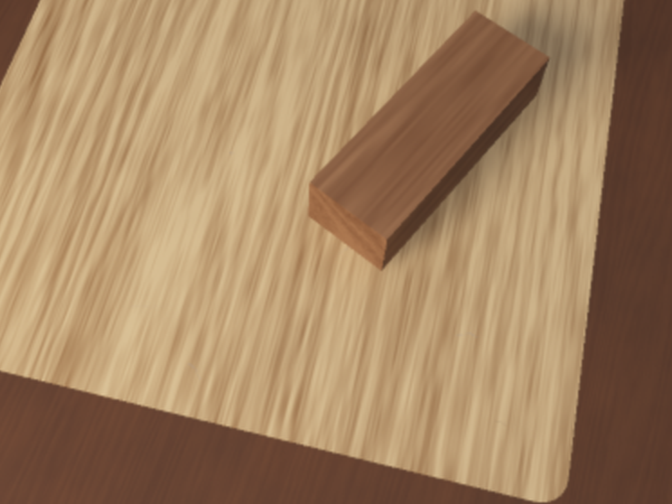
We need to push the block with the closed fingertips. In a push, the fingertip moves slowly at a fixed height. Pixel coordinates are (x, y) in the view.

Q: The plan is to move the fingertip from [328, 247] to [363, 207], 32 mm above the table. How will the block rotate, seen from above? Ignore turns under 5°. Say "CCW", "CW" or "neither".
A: neither
